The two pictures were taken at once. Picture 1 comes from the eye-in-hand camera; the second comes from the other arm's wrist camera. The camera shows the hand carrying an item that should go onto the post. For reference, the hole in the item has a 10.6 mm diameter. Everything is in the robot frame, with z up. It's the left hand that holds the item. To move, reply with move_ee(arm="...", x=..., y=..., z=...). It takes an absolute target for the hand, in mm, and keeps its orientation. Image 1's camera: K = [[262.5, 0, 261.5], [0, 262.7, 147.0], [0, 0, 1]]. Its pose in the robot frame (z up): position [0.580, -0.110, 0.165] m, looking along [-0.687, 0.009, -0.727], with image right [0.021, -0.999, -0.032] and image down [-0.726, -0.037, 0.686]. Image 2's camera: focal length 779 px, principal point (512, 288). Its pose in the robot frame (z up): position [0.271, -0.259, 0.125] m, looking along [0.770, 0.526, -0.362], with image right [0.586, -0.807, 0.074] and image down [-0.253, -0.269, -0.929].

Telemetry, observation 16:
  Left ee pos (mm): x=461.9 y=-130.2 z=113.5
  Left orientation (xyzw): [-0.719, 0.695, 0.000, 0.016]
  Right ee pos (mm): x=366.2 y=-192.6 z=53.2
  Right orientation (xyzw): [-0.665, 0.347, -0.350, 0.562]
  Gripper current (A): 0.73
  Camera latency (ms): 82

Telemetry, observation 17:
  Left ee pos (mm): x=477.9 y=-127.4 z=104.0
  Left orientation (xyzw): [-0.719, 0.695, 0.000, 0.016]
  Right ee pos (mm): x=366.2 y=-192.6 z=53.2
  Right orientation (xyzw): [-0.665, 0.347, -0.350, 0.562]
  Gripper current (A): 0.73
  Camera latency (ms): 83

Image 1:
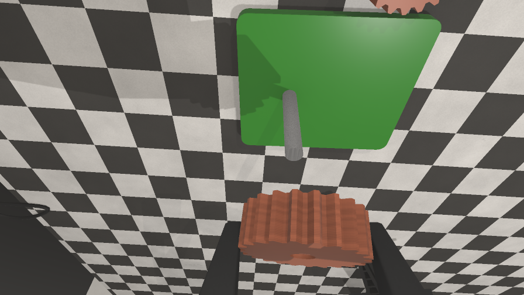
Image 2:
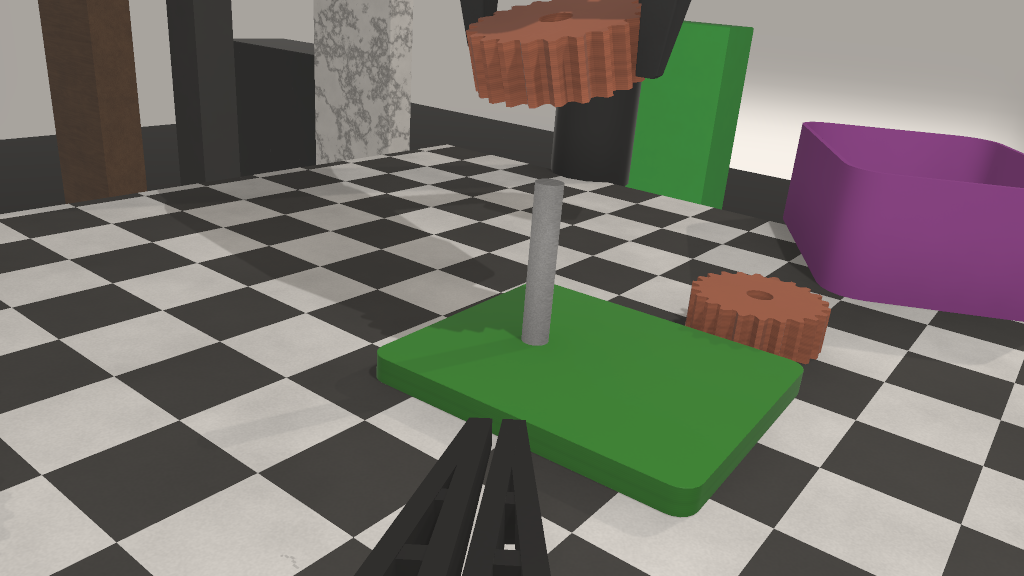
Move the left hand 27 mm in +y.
move_ee(arm="left", x=477.9, y=-100.4, z=104.0)

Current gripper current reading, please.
0.73 A

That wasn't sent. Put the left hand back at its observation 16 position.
move_ee(arm="left", x=461.9, y=-130.2, z=113.5)
